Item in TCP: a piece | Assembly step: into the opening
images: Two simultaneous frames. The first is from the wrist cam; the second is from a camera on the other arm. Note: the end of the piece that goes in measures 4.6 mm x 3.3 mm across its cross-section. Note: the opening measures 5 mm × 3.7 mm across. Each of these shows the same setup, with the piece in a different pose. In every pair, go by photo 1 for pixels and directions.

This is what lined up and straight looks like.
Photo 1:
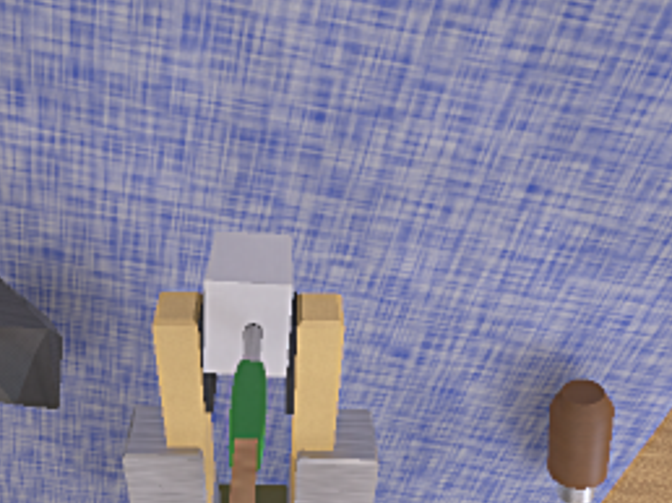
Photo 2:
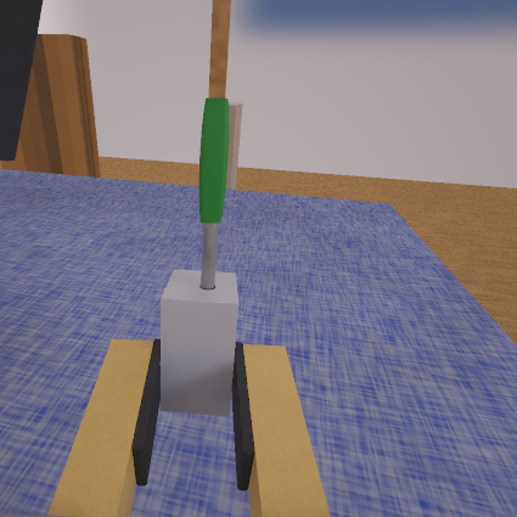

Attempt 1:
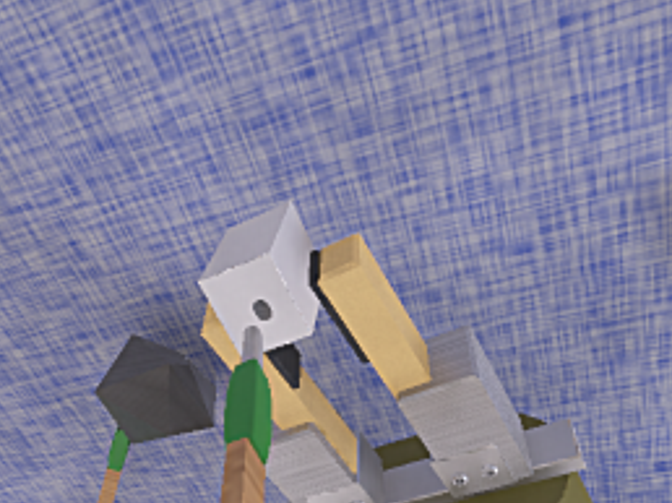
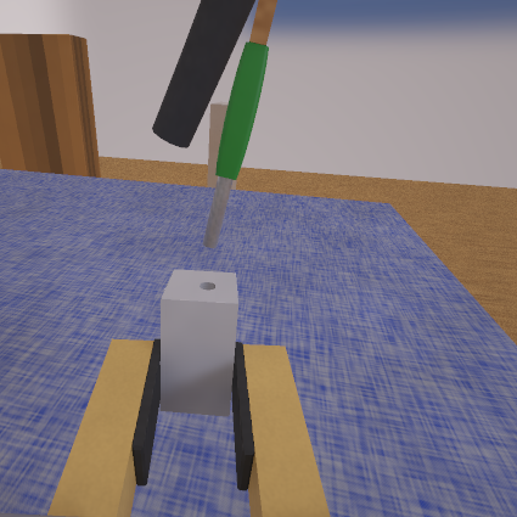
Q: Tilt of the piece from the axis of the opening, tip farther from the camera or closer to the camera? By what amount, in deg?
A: Farther, 7°

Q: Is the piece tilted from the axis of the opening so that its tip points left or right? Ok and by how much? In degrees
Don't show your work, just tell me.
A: Left, 7°

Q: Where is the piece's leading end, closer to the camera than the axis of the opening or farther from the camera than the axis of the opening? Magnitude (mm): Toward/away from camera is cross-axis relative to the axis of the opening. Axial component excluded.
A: Farther, 0.1 mm

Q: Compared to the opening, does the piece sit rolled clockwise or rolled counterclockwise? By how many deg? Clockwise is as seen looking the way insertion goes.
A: Clockwise, 1°
